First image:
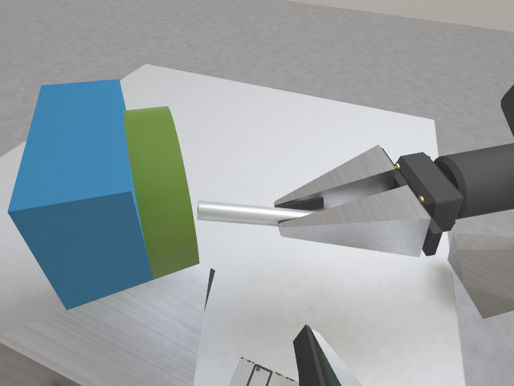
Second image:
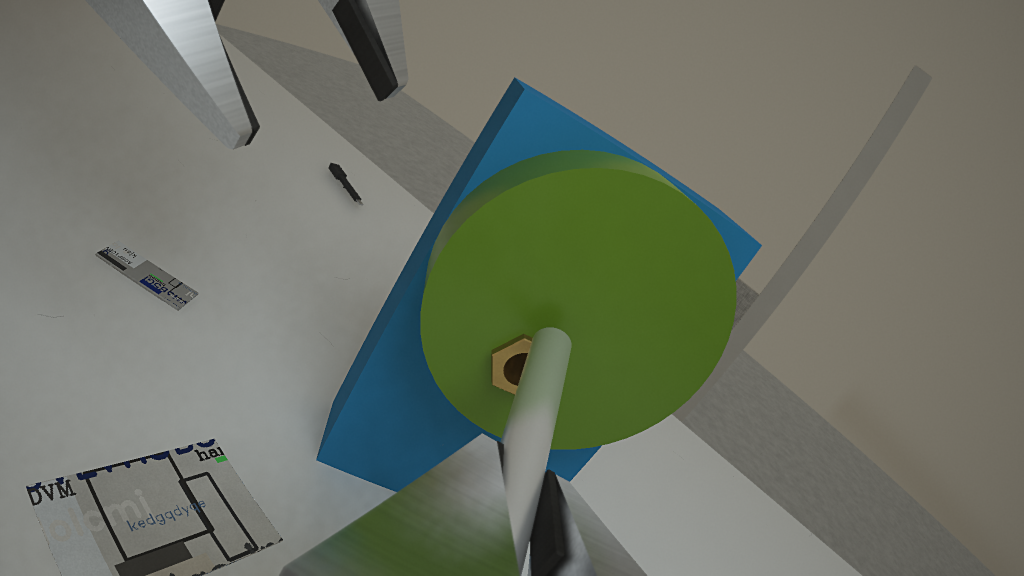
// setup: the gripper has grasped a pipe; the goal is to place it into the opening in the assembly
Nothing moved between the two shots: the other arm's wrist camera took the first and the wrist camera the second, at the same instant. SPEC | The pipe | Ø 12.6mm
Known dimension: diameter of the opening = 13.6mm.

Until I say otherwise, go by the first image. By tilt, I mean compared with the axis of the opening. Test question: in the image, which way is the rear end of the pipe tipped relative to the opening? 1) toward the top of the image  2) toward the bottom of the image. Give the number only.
2

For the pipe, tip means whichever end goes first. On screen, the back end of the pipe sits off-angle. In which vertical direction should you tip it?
Up

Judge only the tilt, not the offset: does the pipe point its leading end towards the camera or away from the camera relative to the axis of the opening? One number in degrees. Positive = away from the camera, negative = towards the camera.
1

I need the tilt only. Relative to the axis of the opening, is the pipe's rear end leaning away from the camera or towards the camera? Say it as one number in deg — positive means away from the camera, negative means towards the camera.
-1

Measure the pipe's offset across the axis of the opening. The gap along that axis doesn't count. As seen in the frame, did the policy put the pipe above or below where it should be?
Above

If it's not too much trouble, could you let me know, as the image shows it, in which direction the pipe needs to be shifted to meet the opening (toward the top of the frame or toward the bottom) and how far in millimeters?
Toward the bottom of the frame, 11.0 mm

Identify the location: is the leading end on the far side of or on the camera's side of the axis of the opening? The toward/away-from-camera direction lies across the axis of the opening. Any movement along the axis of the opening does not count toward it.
camera's side

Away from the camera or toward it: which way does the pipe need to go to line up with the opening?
away

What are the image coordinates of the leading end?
x=197, y=210

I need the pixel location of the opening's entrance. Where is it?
x=192, y=228

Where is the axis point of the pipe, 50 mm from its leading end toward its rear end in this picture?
x=273, y=216

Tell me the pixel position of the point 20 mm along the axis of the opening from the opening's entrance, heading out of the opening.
x=222, y=222

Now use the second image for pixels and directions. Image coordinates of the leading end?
x=551, y=344

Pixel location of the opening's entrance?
x=523, y=369

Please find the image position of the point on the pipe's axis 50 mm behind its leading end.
x=522, y=457

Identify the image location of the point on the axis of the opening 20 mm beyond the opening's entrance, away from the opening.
x=529, y=407

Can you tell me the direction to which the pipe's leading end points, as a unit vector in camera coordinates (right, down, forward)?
[0.20, -0.49, 0.85]

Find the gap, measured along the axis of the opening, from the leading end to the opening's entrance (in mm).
4.6 mm

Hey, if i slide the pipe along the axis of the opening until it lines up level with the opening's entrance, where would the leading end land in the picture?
x=549, y=336

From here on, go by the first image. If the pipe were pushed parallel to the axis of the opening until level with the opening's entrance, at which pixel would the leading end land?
x=190, y=211

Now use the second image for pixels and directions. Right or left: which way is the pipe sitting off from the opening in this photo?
right

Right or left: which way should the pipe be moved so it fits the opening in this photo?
left

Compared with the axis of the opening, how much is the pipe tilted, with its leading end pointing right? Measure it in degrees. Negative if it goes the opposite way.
16

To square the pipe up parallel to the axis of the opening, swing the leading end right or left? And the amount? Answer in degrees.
left, 16 degrees
